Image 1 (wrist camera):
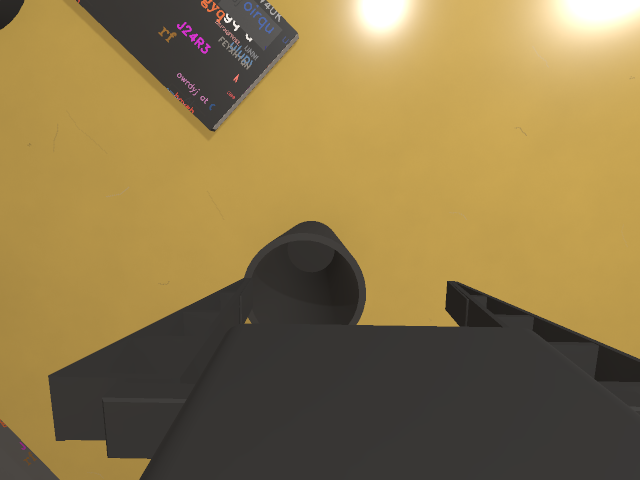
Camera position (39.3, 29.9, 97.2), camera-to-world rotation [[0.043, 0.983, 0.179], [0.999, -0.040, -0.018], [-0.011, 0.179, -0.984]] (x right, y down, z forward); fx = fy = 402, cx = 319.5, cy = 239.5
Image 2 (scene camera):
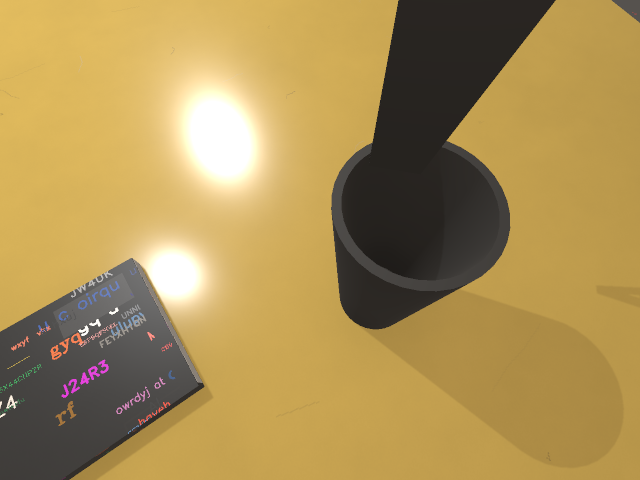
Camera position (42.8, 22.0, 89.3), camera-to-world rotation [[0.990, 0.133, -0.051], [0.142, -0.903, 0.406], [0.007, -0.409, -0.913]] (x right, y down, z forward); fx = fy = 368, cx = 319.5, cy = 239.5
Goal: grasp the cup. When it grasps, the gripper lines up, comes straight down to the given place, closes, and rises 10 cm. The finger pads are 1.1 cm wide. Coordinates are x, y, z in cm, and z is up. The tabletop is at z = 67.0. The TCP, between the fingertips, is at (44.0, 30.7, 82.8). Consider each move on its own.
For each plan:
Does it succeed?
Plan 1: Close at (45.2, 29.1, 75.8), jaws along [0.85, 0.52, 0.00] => Yes.
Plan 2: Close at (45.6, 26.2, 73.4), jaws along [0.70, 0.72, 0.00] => No.
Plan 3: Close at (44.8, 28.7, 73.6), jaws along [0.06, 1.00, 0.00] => Yes.
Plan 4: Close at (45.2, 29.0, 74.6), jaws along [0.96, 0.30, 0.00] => Yes.
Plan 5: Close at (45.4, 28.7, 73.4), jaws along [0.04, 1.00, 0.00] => Yes.
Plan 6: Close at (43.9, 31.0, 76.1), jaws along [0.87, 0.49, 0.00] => No.
